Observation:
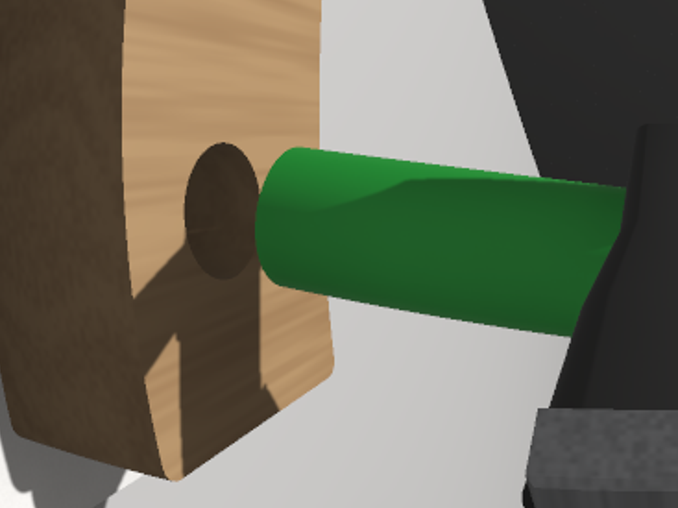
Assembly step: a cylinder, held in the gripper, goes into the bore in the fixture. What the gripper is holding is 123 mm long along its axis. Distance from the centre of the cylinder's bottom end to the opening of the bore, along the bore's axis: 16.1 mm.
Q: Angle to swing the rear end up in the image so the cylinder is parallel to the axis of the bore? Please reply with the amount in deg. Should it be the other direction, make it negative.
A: +7
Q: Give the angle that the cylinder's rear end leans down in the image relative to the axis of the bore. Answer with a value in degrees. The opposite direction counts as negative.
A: +7
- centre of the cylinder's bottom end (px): [293, 217]
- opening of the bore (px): [225, 211]
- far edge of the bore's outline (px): [261, 212]
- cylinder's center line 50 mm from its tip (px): [542, 255]
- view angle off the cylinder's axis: 59°
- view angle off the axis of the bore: 53°
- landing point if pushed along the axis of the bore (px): [228, 215]
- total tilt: 7°
